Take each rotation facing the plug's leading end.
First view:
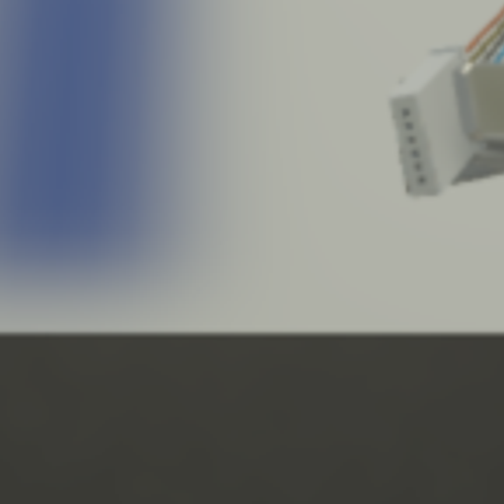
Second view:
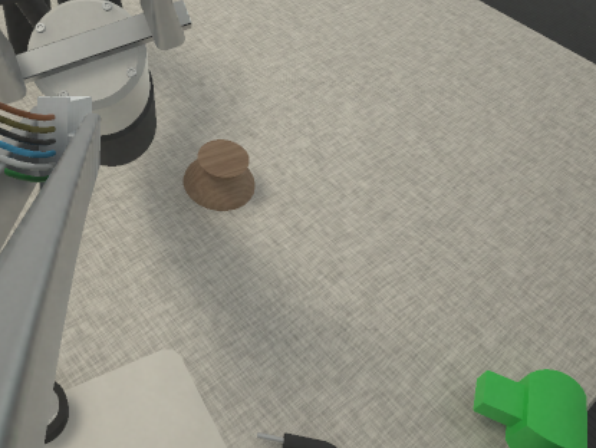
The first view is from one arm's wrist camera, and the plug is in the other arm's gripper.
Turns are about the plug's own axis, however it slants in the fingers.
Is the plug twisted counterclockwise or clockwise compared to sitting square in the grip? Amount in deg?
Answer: 6° clockwise
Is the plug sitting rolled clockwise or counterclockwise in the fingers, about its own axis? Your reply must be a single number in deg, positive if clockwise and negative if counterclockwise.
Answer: 6
